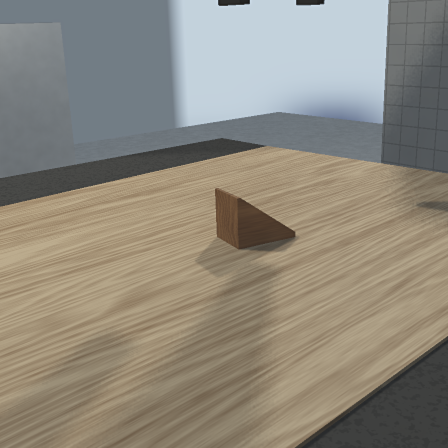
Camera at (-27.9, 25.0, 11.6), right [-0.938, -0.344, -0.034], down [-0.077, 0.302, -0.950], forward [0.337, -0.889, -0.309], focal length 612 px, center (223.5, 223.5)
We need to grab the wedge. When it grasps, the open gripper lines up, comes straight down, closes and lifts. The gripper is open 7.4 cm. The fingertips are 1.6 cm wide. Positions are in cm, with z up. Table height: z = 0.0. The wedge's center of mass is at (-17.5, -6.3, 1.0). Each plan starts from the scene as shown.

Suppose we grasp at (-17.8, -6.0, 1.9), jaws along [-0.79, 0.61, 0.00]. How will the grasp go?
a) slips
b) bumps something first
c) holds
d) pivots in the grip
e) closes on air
c

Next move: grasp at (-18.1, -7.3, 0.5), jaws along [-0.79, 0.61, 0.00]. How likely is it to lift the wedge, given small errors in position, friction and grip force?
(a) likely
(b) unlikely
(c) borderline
a

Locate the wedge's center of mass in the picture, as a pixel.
(247, 221)

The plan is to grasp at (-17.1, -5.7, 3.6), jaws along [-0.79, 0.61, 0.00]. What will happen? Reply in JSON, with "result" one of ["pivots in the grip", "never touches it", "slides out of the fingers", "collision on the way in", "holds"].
{"result": "never touches it"}

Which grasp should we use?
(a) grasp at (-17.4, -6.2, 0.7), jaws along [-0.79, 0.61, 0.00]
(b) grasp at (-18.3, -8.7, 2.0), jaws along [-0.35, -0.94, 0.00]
(a)
